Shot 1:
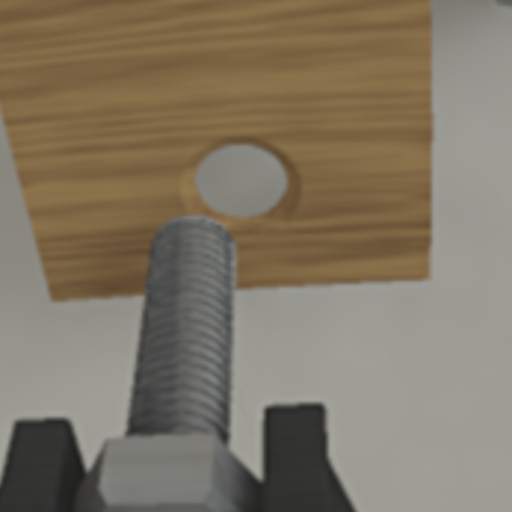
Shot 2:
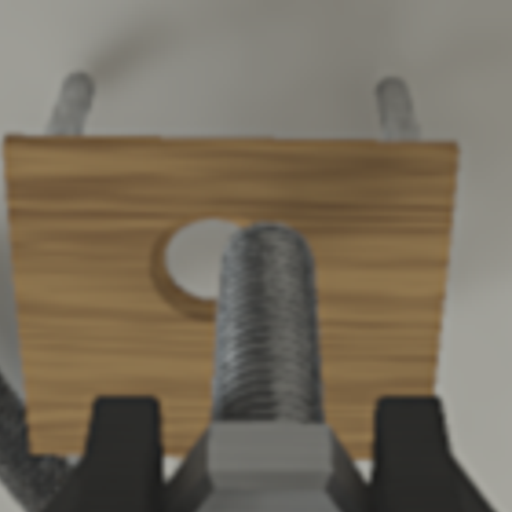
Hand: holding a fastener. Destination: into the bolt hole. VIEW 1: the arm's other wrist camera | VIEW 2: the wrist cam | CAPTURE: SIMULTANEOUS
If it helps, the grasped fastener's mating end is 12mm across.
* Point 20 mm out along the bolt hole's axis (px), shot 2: (207, 355)
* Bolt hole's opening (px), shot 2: (213, 268)
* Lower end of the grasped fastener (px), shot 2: (267, 260)

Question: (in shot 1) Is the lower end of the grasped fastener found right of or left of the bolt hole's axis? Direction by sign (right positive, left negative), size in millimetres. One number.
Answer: -6.2

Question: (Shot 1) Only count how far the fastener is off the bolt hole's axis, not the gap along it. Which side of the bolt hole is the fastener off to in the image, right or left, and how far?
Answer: Left, 6.2 mm
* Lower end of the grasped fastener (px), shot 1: (193, 248)
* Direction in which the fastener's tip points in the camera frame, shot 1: [0.13, -0.70, 0.70]

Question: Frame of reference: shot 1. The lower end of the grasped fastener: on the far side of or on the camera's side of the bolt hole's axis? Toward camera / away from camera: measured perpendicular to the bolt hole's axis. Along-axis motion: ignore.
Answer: Far side

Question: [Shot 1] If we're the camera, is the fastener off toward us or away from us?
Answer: away from us
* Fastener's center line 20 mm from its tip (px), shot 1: (185, 342)
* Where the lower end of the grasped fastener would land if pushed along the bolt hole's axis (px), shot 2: (267, 236)

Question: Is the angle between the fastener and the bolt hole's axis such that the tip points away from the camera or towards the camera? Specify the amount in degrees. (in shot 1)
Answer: 0.0 deg
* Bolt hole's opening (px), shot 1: (241, 189)
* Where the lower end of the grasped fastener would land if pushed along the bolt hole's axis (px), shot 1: (195, 222)
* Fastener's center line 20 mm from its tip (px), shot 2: (267, 352)
